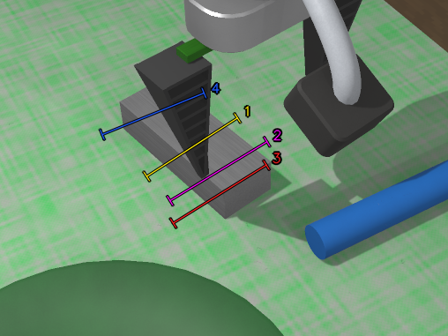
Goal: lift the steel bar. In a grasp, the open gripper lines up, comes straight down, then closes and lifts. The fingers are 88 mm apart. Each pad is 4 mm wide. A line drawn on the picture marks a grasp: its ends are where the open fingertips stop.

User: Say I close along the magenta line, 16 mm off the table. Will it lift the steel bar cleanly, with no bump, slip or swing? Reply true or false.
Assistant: false
